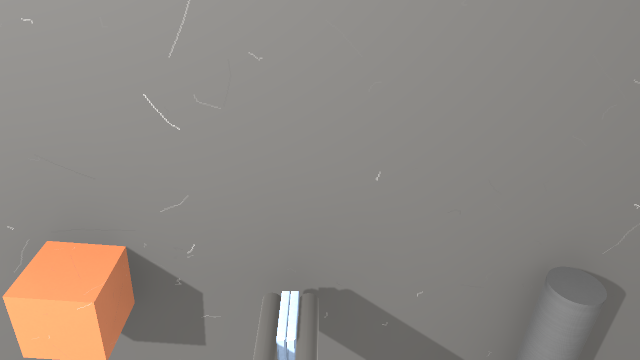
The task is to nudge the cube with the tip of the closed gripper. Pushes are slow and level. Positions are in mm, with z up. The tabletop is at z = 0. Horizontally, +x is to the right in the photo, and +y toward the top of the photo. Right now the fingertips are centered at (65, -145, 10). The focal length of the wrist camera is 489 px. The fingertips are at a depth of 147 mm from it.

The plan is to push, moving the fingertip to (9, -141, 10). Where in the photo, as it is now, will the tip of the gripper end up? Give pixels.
(100, 297)

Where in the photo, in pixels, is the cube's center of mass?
(76, 300)

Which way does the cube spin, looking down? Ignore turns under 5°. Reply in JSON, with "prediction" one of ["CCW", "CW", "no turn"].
{"prediction": "no turn"}
